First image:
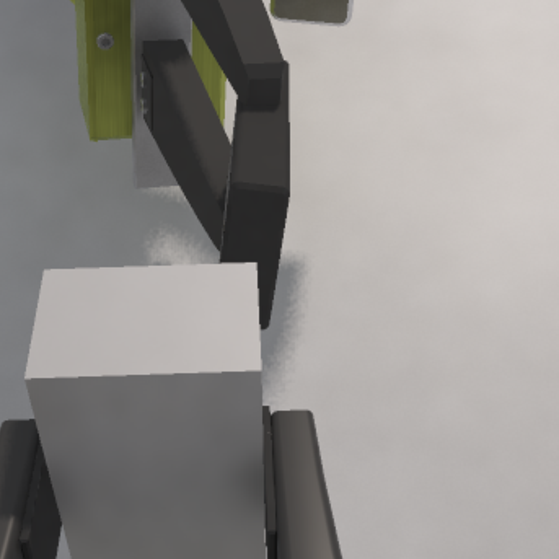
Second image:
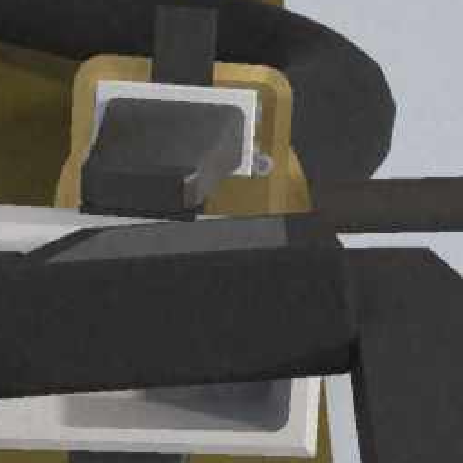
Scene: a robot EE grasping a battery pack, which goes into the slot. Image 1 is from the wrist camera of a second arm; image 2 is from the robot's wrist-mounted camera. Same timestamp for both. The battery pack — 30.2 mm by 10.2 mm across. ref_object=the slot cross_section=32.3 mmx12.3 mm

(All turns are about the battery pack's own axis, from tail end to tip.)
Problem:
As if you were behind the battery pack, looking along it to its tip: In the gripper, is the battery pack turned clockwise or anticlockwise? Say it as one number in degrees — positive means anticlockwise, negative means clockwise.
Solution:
3
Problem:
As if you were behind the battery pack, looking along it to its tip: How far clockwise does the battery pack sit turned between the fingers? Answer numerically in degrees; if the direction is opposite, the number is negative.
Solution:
-3
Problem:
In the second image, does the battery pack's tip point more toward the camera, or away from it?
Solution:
Away
